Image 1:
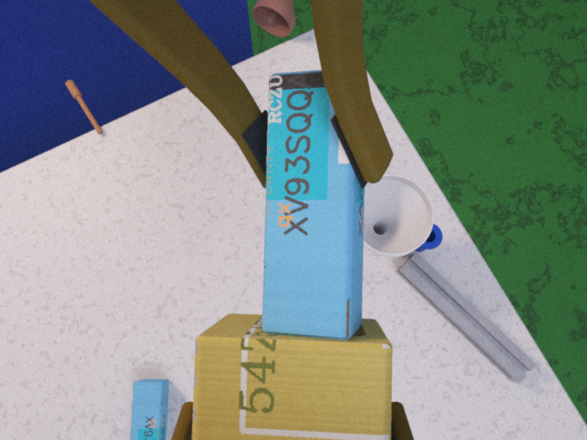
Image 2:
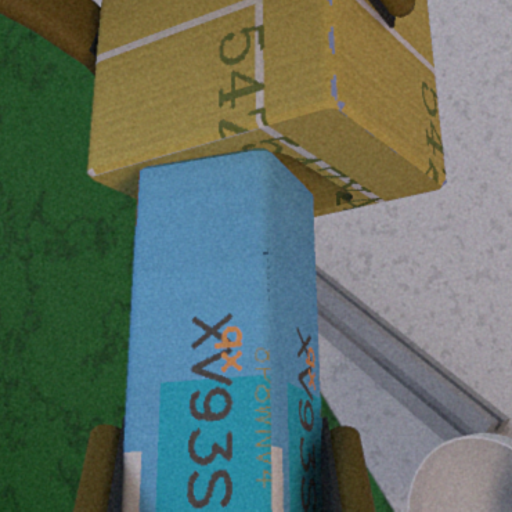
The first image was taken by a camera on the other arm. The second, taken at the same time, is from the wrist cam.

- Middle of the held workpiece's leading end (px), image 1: (314,329)
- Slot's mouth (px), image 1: (314,325)
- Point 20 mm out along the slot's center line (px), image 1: (316,255)
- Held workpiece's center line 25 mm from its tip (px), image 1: (316,237)
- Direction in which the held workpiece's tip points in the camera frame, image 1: [-0.03, 1.00, -0.04]
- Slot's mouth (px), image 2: (253,192)
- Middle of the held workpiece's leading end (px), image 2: (228,180)
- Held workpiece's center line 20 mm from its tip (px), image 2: (227,299)
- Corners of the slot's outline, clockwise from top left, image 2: (139,185), (277,147), (362,200), (233,229)
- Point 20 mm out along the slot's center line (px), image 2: (253,307)
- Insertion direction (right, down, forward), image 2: [0.00, -0.89, 0.46]
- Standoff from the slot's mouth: 0.1 mm
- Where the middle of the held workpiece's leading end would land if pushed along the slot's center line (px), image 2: (228,179)
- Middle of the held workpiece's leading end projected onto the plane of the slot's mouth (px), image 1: (314,330)

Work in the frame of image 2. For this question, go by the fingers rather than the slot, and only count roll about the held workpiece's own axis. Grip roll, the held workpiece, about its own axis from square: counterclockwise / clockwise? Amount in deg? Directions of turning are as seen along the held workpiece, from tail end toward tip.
Counterclockwise, 24°

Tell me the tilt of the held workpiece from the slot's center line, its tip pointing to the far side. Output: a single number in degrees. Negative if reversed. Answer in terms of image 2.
0

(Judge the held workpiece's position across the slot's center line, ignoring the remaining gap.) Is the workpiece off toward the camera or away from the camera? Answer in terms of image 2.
toward the camera

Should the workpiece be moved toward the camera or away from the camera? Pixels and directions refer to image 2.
away from the camera

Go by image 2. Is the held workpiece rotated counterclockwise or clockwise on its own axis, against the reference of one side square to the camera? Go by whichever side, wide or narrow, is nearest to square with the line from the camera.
Counterclockwise

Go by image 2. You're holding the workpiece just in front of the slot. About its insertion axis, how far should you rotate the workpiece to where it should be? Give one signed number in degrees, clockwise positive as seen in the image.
-12°

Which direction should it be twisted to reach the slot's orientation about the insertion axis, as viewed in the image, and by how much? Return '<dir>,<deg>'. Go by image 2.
counterclockwise,12
